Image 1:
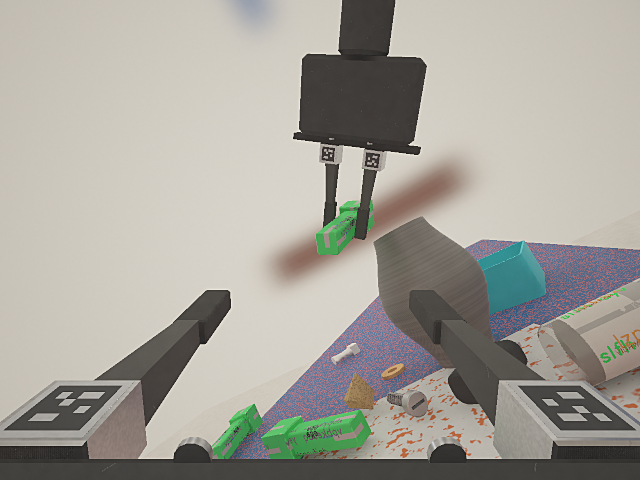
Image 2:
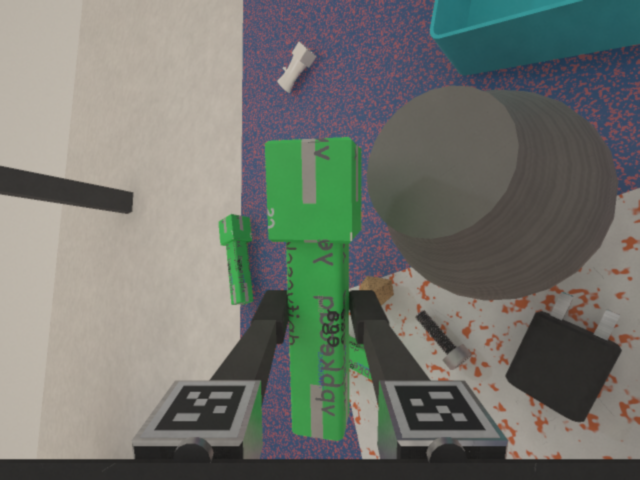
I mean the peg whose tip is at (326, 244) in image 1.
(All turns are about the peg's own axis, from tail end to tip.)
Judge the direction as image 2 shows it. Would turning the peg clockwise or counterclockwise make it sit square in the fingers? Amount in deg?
counterclockwise, 13°

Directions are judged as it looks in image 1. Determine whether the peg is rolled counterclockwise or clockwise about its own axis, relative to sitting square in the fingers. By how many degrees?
counterclockwise, 13°

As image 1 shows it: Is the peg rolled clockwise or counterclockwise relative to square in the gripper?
counterclockwise
